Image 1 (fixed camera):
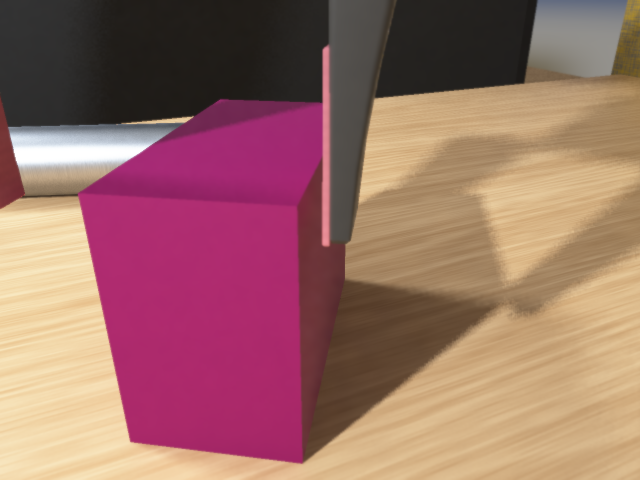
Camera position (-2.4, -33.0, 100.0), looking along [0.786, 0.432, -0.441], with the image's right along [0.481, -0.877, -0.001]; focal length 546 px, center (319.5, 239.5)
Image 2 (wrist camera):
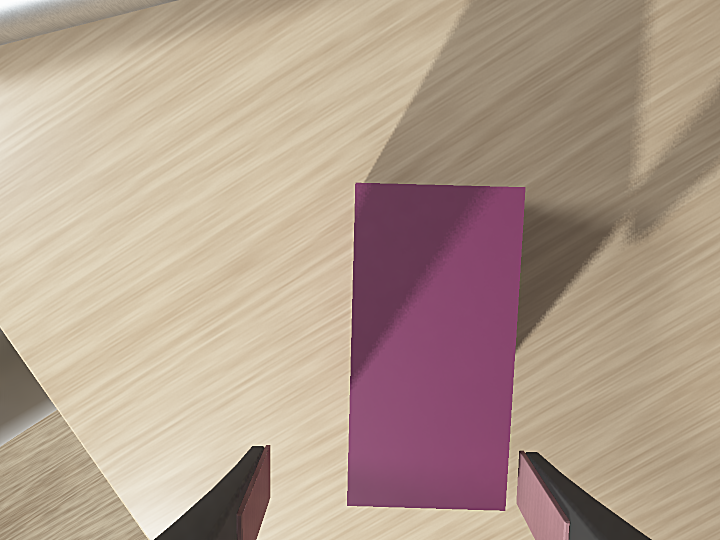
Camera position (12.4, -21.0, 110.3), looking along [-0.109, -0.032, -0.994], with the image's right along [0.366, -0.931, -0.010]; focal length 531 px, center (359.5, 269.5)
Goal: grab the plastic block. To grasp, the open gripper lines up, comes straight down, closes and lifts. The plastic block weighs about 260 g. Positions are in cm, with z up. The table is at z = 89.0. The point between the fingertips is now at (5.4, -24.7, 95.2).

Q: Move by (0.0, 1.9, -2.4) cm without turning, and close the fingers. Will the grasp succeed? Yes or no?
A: No

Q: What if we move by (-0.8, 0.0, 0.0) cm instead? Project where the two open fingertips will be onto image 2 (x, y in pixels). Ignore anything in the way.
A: (261, 494) and (506, 500)

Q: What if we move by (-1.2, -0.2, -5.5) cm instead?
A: (290, 432) and (472, 436)
